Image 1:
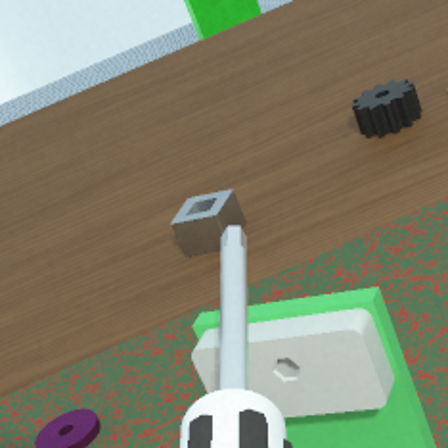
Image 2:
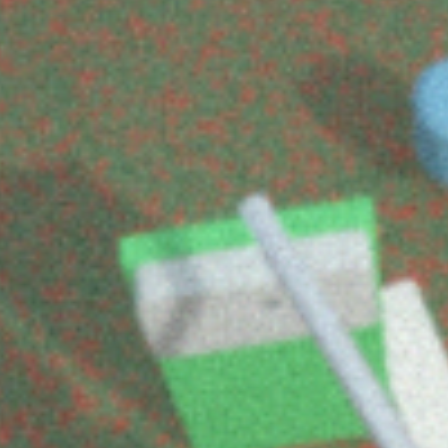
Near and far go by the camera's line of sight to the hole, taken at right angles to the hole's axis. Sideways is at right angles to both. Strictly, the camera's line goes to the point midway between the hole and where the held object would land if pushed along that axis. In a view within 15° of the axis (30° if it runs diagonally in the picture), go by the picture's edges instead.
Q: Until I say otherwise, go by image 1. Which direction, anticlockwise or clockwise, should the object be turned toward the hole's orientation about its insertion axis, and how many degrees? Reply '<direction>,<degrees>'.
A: anticlockwise,21
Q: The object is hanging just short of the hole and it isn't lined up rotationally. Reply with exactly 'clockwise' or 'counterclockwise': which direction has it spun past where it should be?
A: clockwise
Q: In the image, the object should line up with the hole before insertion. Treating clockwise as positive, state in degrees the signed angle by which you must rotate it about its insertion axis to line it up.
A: -21°
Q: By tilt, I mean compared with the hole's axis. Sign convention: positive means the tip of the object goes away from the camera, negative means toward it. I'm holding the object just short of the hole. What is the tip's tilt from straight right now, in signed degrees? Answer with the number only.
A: 14
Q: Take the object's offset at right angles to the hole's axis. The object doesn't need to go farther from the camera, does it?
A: Yes, it does.
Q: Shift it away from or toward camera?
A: Away
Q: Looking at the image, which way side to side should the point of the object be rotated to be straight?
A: Right
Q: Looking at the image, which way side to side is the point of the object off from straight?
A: Left
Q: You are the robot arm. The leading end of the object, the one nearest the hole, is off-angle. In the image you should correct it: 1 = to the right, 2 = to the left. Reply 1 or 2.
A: 1
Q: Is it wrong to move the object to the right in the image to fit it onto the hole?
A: No
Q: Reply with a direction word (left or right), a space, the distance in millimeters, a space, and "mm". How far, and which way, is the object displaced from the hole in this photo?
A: left 27 mm
